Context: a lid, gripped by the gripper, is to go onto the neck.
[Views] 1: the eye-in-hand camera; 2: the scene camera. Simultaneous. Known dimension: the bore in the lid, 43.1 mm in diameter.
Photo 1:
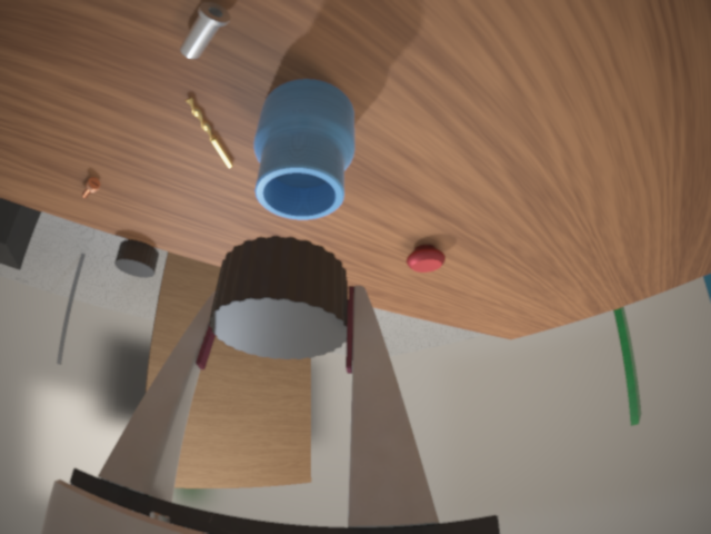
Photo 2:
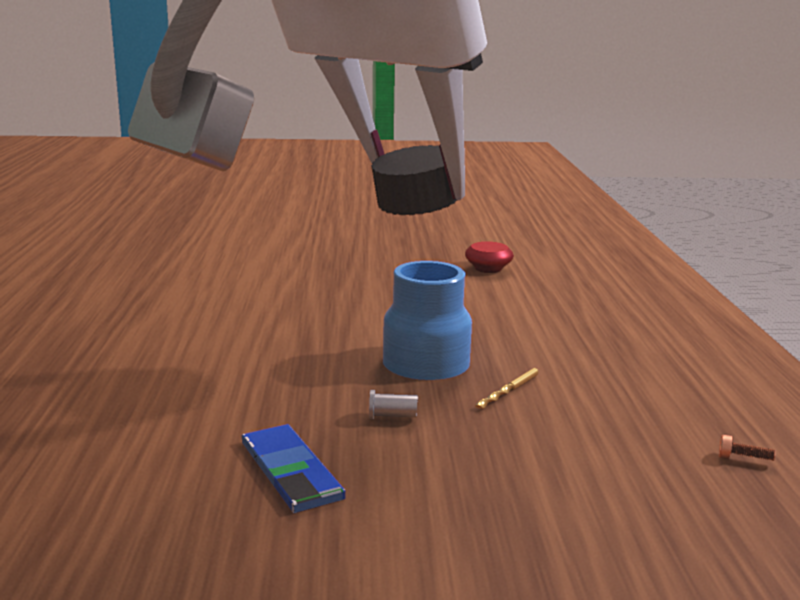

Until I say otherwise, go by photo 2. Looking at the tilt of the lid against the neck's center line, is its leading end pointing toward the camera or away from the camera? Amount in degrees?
away, 7.5 degrees

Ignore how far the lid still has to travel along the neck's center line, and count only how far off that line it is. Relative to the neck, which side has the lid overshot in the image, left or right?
Left

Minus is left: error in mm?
-6.8 mm

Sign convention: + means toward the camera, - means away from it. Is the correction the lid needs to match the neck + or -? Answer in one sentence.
The correction is -.

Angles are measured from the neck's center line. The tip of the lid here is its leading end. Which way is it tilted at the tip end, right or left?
right

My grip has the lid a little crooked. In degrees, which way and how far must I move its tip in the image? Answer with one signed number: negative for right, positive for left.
9.1°
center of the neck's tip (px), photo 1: [299, 196]
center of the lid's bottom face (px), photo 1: [283, 277]
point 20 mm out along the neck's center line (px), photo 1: [296, 233]
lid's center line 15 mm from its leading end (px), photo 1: [280, 313]
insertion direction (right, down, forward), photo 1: [-0.02, -0.91, 0.42]
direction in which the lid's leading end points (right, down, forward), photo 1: [-0.04, -0.81, 0.59]
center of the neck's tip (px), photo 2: [429, 271]
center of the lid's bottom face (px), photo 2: [419, 198]
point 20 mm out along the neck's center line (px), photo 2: [430, 238]
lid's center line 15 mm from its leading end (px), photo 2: [415, 173]
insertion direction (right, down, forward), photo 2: [-0.02, 0.94, 0.35]
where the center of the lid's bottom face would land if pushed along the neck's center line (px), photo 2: [417, 275]
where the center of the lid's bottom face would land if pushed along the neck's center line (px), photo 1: [292, 181]
